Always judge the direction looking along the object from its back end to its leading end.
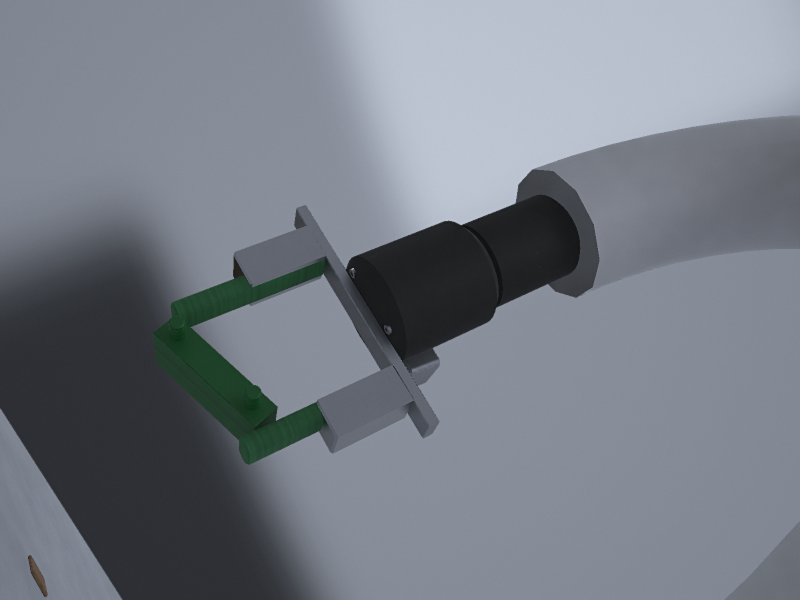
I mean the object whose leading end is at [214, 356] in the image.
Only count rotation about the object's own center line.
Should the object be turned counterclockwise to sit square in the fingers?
Yes

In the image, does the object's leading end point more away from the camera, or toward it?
Toward

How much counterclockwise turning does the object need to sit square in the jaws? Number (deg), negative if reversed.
18
